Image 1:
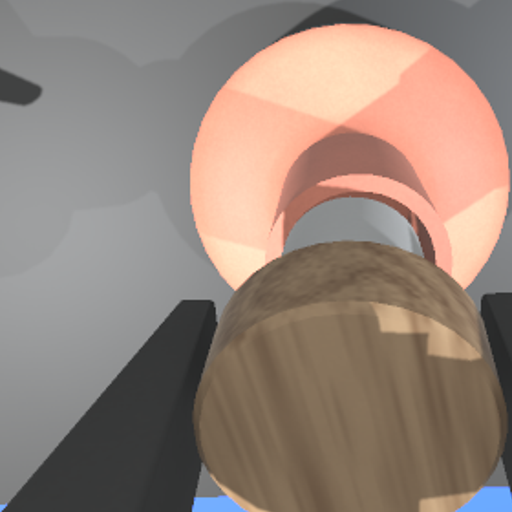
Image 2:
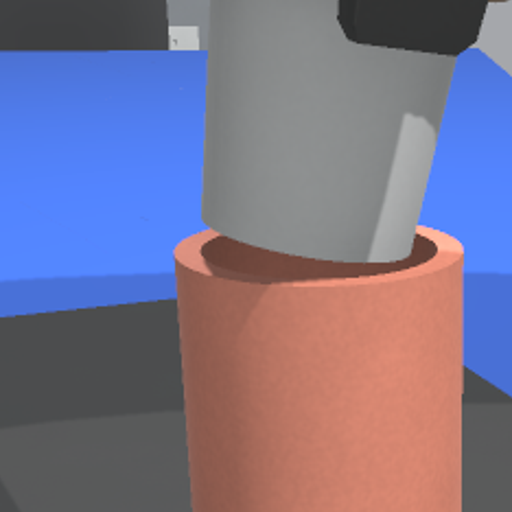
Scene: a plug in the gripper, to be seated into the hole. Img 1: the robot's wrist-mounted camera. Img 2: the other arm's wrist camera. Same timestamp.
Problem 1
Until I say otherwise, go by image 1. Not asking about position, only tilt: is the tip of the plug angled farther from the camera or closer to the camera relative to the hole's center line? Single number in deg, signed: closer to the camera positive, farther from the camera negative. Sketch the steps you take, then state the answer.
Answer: Tip at (352, 260)
30 mm back along its center line: (350, 368)
If it were straight, that would be at (359, 335)
The difference has a component of 33.5 px farther from the camera
At about 6.85 px/mm, that's 33.5 / 6.85 = 4.9 mm
Its back end leans asin(4.9 / 30) = 9° that way, so its tip points closer to the camera
Answer: 9

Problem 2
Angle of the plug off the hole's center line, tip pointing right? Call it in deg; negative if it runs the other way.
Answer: 3

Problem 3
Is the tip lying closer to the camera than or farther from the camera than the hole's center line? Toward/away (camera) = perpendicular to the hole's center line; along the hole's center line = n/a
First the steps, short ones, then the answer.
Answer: Image 1: tip at (352, 260), hole at (358, 266)
Image 2: tip at (306, 233), hole at (319, 248)
Let g be the gap along the axis, d the offset away from image 1's camera, and s the offset to the right in image 1
s ≈ -0.9 mm
In image 1 it looks -1.1 mm out along the axis: 0.33 g + 0.94 d + 0.01 s = -1.1
In image 2 it looks 1.7 mm out along the axis: 0.97 g + 0.1 d + 0.21 s = 1.7
Solving: g = 2.1 mm, d = -1.9 mm
Answer: Closer
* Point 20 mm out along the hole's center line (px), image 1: (363, 311)
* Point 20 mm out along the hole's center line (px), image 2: (313, 62)
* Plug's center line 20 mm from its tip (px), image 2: (332, 46)
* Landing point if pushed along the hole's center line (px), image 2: (307, 252)
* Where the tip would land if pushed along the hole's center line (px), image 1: (352, 256)
